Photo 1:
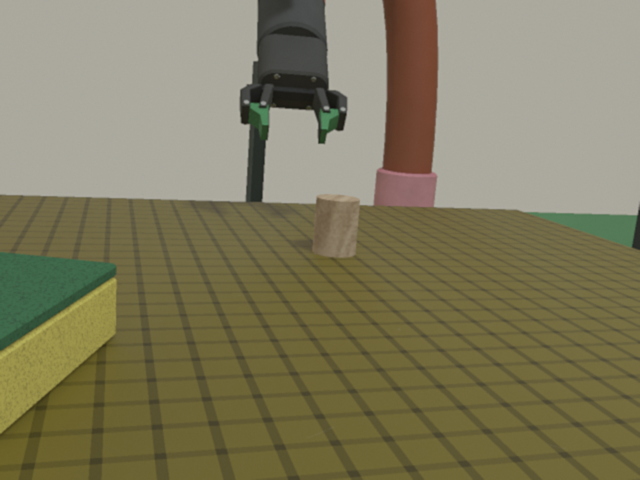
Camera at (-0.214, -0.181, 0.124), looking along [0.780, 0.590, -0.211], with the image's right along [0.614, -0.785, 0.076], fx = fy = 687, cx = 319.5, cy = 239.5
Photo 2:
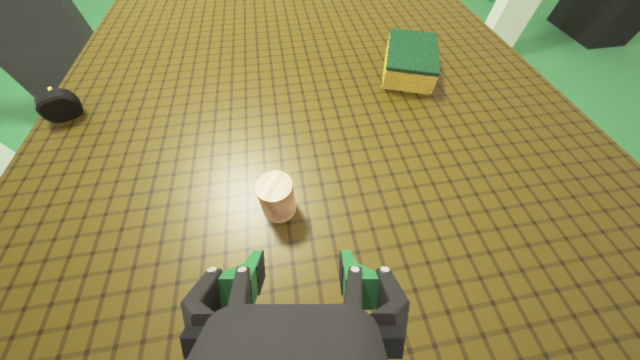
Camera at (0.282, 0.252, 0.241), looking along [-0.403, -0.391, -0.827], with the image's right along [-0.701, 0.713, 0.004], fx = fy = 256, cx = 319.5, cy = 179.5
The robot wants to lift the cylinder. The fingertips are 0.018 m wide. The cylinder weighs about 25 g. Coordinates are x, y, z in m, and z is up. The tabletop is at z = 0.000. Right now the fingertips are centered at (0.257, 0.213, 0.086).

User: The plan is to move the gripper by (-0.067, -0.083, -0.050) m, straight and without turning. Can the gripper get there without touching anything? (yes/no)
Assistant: no

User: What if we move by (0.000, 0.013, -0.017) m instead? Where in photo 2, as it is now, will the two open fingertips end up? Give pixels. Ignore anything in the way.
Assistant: (281, 286) and (352, 286)

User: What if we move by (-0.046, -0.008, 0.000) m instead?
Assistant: (309, 207) and (375, 207)

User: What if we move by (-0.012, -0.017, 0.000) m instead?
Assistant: (262, 231) and (332, 231)

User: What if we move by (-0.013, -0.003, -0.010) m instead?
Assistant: (279, 250) and (348, 250)
